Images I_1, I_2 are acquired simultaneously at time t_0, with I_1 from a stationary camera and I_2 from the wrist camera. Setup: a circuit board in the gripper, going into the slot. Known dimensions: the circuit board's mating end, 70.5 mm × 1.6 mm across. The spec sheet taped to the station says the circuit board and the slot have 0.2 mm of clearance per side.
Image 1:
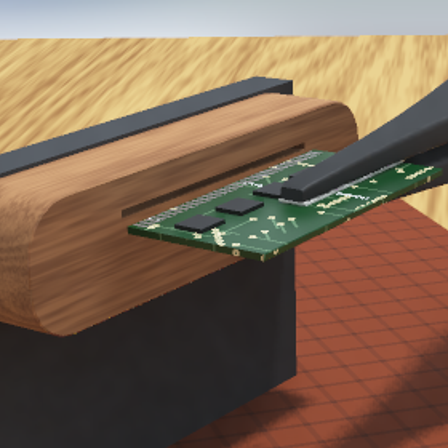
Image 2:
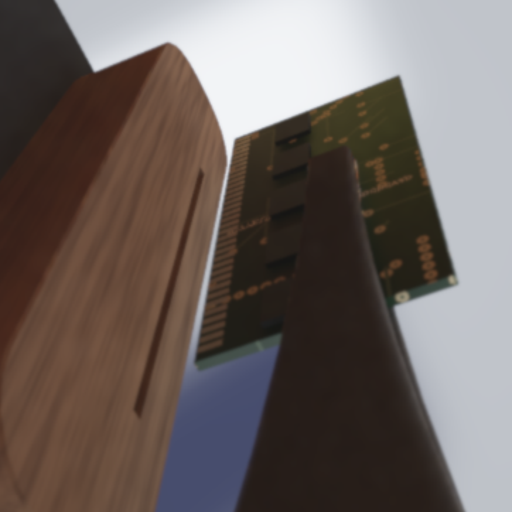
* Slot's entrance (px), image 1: [219, 177]
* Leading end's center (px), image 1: [226, 188]
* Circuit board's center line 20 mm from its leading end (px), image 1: [298, 201]
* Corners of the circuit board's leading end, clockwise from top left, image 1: [130, 224], [309, 150], [309, 157], [131, 231]
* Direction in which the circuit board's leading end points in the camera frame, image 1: [-0.79, -0.22, 0.58]
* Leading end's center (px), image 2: [219, 230]
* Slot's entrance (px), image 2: [177, 264]
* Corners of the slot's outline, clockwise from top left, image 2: [199, 168], [203, 176], [141, 414], [134, 403]
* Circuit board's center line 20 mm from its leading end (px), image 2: [329, 189]
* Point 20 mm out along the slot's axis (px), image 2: [290, 224]
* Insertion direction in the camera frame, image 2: [-0.92, 0.34, 0.18]
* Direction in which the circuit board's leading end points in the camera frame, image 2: [-0.92, 0.34, 0.18]
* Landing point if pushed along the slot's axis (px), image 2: [182, 243]
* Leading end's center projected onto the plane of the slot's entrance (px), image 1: [202, 184]
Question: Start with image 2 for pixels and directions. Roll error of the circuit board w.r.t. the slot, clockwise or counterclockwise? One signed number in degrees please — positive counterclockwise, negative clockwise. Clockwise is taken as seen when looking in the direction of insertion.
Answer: 1
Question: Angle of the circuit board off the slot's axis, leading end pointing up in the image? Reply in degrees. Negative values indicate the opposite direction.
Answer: 0
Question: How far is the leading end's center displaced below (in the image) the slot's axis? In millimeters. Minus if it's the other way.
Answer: -3.0
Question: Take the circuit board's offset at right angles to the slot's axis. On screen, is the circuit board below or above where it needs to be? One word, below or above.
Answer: above
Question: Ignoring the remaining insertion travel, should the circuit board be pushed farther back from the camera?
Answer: No.
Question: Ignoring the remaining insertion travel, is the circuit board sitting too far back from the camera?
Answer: Yes.
